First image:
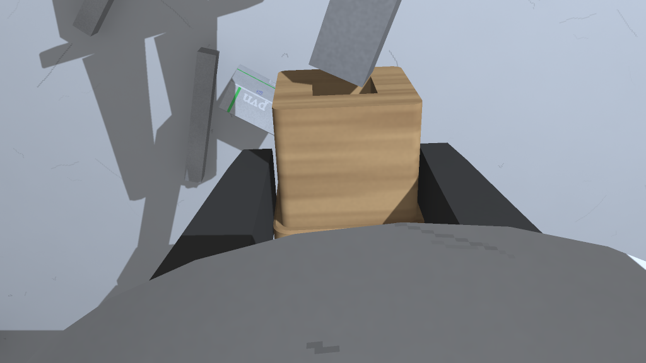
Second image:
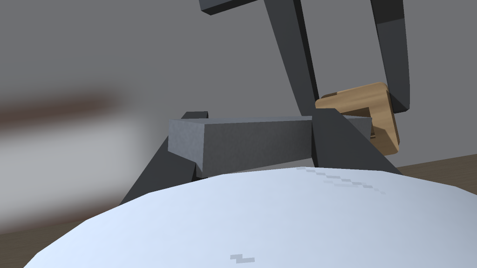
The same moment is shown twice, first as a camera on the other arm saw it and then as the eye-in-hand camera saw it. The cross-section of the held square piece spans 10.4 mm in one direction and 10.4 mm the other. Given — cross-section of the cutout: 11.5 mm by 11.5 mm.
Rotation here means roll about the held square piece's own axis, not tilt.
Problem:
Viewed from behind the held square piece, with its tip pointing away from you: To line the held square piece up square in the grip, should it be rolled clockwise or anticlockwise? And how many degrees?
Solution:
anticlockwise, 6°
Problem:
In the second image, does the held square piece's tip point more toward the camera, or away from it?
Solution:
away
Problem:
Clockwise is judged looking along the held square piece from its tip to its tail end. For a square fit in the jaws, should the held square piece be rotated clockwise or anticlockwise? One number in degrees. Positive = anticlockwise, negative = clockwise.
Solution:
-6
